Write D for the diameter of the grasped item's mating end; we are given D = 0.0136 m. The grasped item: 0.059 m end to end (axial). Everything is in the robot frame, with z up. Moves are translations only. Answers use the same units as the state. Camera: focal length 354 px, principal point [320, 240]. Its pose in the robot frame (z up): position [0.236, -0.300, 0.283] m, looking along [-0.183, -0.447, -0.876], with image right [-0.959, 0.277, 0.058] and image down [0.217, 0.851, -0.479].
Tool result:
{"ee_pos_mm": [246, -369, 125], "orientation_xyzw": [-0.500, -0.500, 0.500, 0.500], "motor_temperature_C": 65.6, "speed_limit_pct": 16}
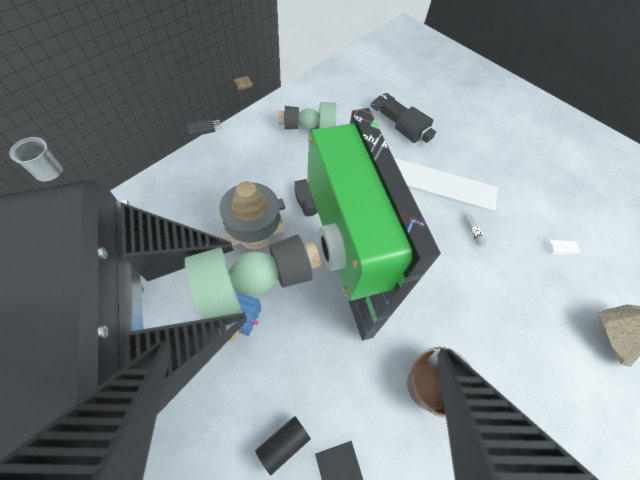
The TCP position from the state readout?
[246, -369, 125]

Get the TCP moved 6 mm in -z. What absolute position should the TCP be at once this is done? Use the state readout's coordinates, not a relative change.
[246, -369, 119]
